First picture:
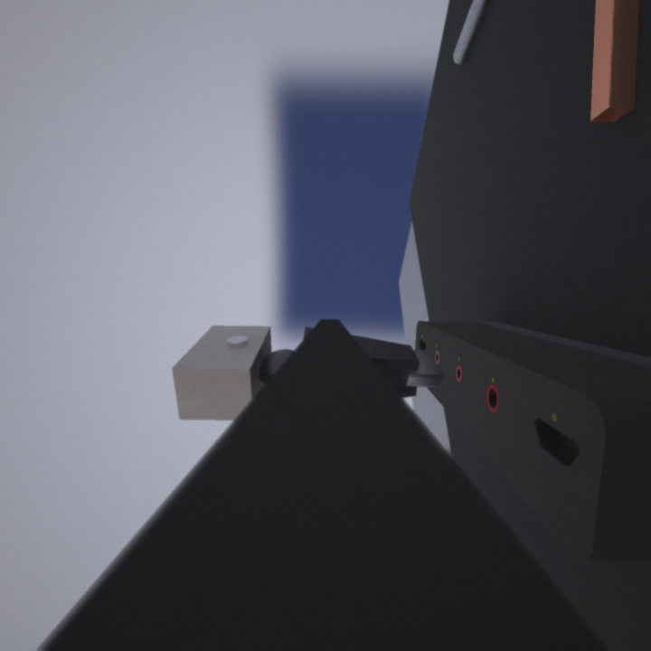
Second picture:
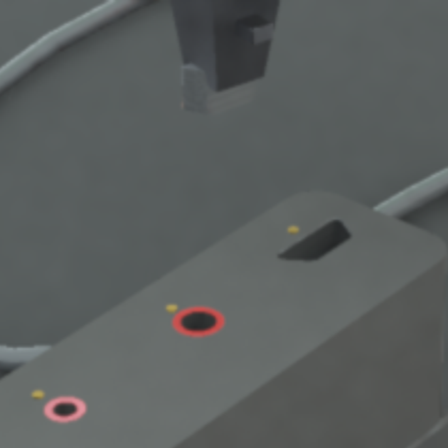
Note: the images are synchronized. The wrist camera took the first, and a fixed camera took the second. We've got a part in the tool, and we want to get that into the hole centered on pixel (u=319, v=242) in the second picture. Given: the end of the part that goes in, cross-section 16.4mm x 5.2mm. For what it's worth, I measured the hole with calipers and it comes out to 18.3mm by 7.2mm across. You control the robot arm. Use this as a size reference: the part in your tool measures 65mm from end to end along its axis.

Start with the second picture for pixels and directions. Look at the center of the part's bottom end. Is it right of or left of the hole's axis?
left
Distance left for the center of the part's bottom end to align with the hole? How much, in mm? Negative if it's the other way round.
-17.7
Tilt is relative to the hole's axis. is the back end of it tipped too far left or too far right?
right
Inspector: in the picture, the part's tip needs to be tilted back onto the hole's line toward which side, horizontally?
Right
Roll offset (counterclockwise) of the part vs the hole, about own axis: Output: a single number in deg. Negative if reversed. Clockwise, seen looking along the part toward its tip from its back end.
-13
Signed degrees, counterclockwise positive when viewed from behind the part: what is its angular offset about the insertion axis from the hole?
-13
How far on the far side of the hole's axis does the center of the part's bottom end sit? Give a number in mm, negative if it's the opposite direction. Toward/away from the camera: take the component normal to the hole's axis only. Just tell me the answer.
3.7
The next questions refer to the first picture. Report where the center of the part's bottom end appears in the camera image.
(434, 370)
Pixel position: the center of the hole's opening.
(553, 443)
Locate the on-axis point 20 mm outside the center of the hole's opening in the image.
(473, 439)
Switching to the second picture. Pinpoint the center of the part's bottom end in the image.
(224, 102)
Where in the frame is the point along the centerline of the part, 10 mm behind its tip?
(224, 53)
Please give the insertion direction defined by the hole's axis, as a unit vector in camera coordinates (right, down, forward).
[0.01, 0.75, 0.66]
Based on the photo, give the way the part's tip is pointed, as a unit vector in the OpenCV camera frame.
[-0.02, 0.76, 0.65]
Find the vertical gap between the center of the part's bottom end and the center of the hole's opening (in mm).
28.6
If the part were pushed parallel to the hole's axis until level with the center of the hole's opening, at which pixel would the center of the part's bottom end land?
(229, 233)
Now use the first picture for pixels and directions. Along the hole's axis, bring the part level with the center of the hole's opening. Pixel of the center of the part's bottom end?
(539, 373)
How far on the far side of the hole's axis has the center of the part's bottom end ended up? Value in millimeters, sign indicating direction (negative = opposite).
3.3
